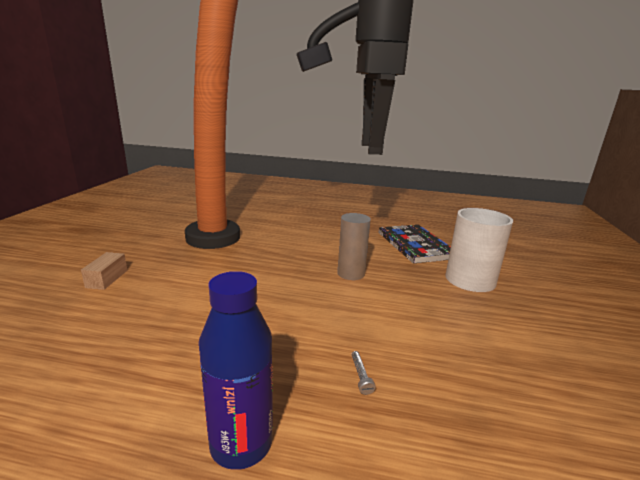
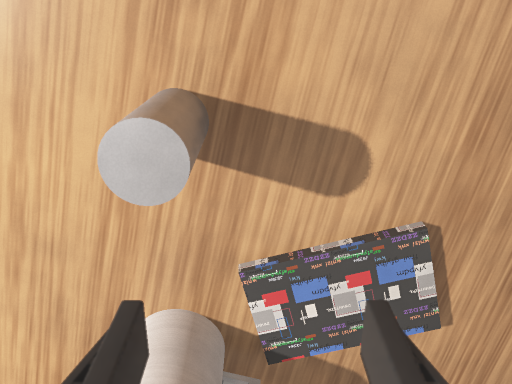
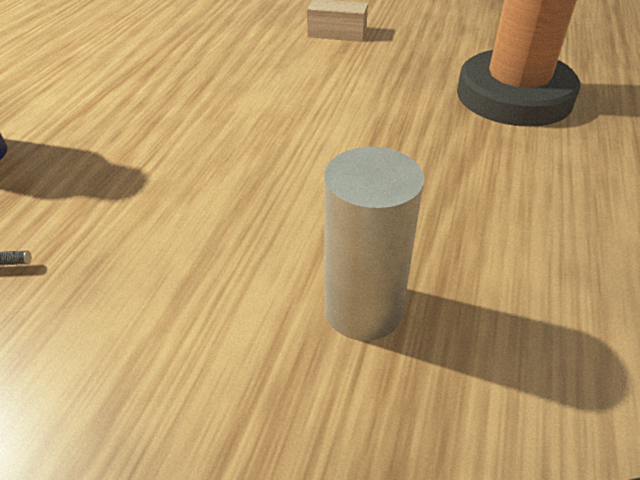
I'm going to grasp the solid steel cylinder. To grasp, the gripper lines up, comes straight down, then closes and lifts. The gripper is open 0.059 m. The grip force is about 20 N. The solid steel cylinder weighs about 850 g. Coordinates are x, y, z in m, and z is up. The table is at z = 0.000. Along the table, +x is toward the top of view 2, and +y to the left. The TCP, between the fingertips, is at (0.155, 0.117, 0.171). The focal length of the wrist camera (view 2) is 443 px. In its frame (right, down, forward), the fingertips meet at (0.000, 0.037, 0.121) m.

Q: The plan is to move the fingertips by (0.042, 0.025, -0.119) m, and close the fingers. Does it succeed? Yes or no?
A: No

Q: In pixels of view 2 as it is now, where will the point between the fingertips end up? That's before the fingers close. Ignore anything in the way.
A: (203, 100)
